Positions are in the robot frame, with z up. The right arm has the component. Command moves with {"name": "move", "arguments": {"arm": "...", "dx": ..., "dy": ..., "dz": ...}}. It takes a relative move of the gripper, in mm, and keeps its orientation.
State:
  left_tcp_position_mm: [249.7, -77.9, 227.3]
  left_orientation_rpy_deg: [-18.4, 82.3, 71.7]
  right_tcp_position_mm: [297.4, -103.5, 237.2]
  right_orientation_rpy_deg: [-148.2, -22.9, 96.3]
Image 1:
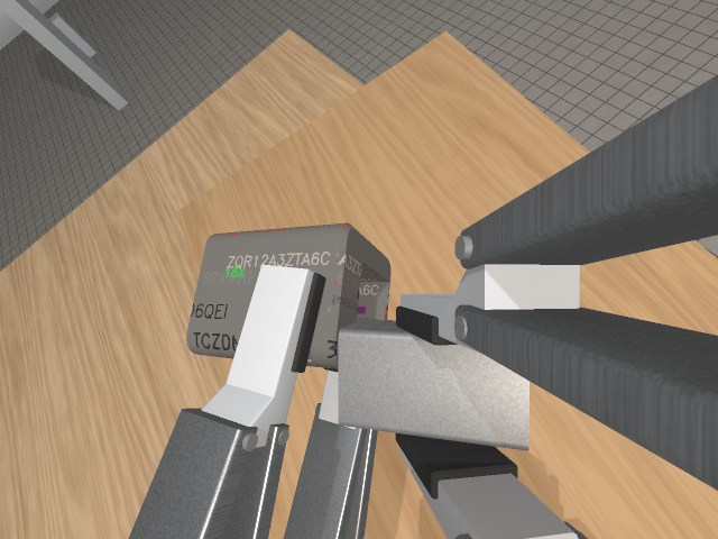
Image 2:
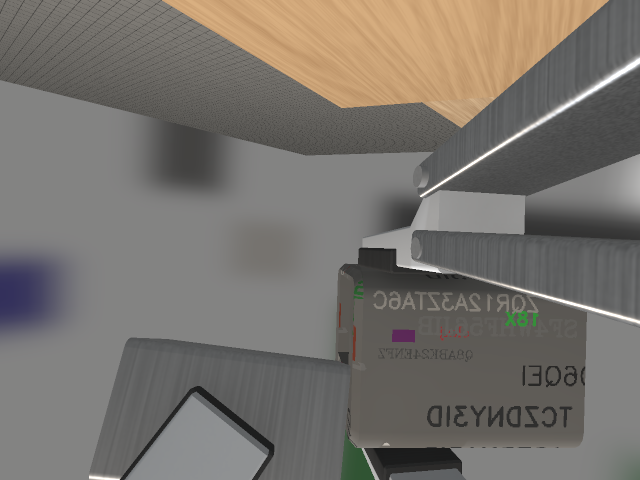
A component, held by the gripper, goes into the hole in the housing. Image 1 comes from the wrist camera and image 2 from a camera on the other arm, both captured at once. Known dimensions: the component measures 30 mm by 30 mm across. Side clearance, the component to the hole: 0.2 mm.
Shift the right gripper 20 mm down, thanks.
{"name": "move", "arguments": {"arm": "right", "dx": 0.0, "dy": 0.0, "dz": -20.0}}
